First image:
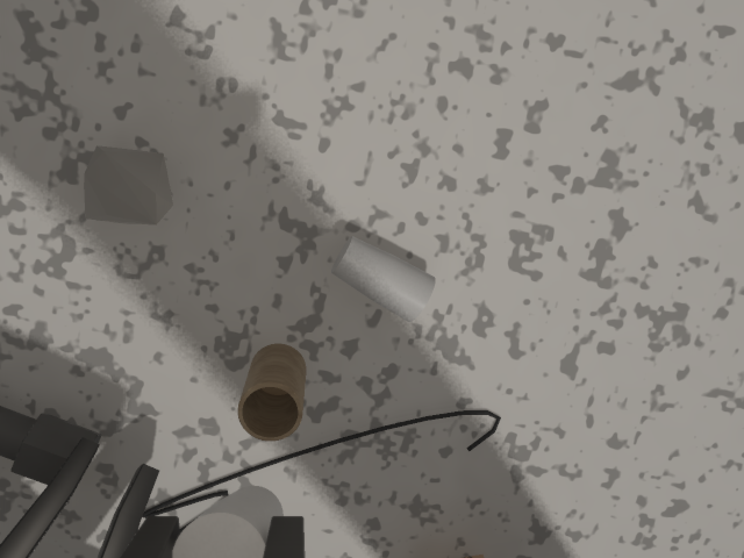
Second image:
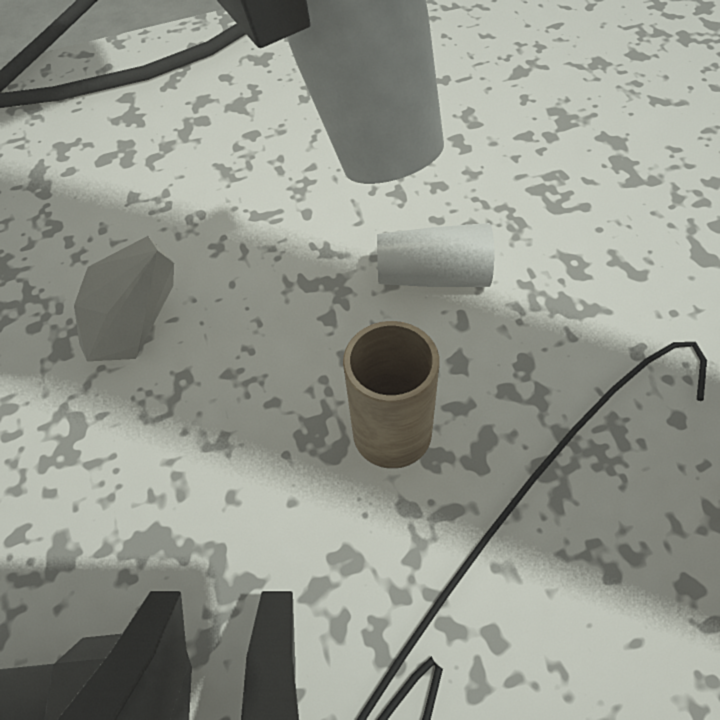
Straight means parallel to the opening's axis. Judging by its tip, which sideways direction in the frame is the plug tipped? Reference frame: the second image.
Right
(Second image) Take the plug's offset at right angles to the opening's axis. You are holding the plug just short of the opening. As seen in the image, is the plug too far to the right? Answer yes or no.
Yes
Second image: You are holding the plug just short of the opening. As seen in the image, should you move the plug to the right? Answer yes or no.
No
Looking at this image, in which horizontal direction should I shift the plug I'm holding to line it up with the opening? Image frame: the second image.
To the left.
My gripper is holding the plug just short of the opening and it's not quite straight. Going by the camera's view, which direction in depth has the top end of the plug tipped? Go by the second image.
Away from the camera
